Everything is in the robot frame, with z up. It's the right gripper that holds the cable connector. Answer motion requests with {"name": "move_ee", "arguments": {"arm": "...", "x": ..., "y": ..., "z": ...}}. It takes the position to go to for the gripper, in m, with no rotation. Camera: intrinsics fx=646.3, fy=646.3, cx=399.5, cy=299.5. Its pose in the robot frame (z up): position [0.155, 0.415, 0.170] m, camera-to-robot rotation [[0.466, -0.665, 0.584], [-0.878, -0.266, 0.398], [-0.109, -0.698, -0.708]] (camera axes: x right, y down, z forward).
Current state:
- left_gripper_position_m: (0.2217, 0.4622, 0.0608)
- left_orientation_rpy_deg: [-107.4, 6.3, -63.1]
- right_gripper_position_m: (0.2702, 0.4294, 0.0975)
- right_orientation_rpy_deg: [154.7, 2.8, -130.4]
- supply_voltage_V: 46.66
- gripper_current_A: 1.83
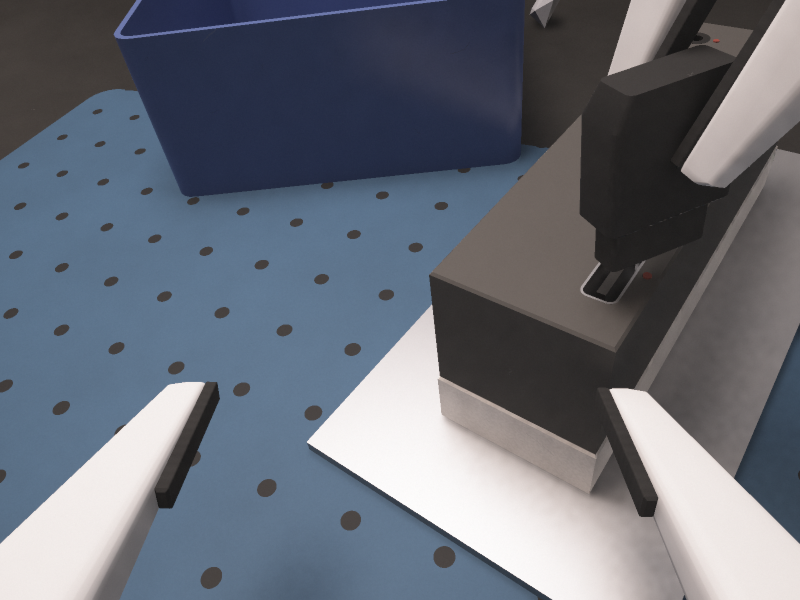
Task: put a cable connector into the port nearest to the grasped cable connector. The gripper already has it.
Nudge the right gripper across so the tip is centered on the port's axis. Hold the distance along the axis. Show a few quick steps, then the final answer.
Now at (0.2702, 0.4294, 0.0975)
Move by (0.0012, 0.0055, 0.0000)
x: 0.2702 + 0.0012 = 0.2714
y: 0.4294 + 0.0055 = 0.4349
z: 0.0975 + 0.0000 = 0.0975
So: {"name": "move_ee", "arguments": {"arm": "right", "x": 0.2714, "y": 0.4349, "z": 0.0975}}
